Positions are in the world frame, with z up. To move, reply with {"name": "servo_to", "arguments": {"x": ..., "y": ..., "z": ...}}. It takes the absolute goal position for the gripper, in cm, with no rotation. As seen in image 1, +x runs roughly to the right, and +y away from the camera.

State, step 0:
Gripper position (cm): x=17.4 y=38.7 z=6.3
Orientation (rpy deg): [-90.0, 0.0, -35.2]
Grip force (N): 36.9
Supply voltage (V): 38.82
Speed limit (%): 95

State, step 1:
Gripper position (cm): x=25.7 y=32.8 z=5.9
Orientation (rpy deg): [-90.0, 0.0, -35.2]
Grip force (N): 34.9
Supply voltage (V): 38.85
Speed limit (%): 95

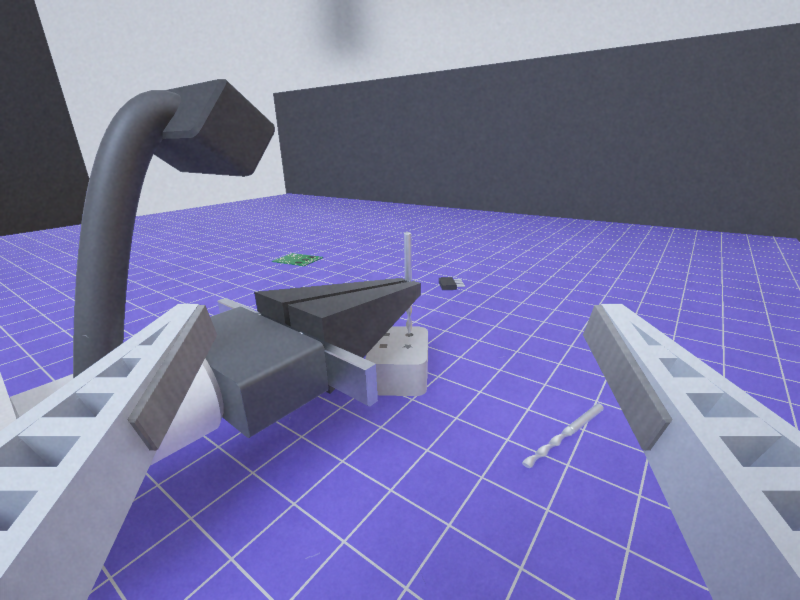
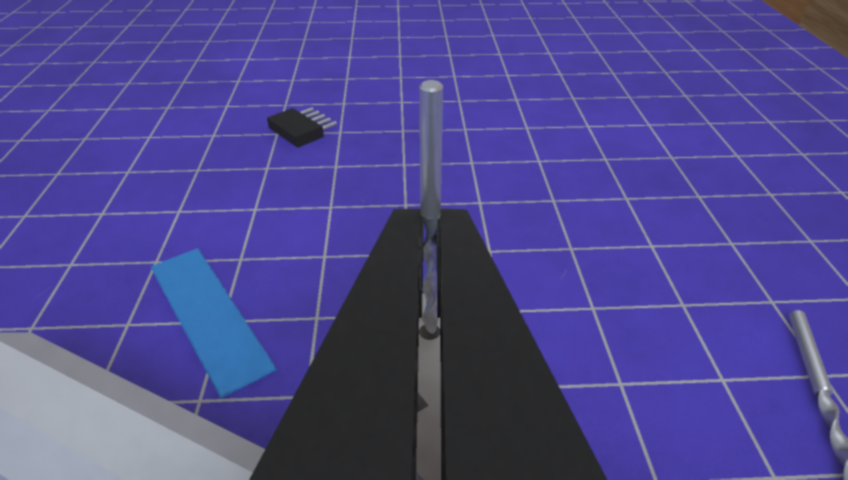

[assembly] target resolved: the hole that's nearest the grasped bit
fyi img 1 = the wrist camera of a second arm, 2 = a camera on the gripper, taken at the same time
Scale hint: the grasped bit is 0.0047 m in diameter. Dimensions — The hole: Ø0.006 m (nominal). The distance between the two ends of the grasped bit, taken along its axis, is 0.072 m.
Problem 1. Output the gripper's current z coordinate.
5.9
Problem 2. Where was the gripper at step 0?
x=17.4 y=38.7 z=6.3
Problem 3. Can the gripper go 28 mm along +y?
{"name": "servo_to", "arguments": {"x": 25.7, "y": 35.6, "z": 5.9}}
